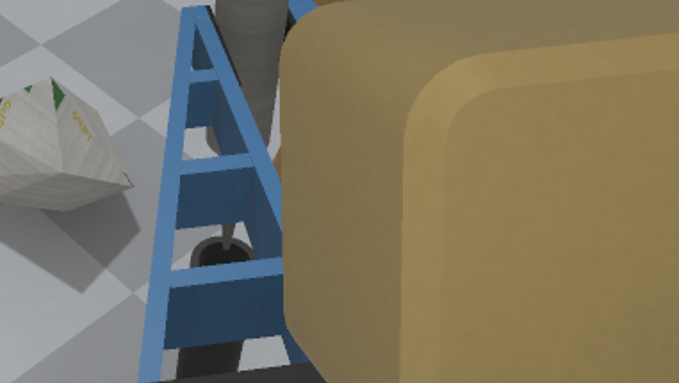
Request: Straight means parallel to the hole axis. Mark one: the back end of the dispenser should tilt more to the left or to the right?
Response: right

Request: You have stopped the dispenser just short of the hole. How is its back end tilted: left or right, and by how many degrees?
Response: Left, 2°

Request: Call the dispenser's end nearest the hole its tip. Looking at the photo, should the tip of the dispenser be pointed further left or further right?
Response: It should be pointed further left.
